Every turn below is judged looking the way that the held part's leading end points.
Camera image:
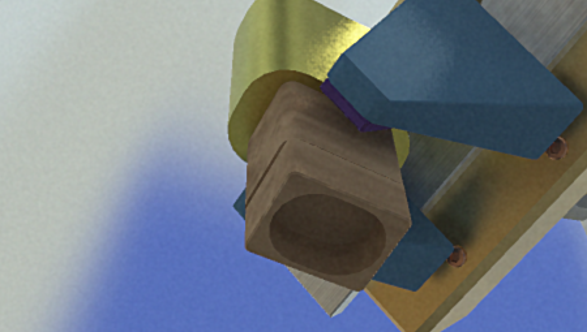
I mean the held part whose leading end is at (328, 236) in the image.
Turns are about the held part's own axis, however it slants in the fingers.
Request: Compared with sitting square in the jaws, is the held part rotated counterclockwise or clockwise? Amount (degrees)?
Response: 4° clockwise
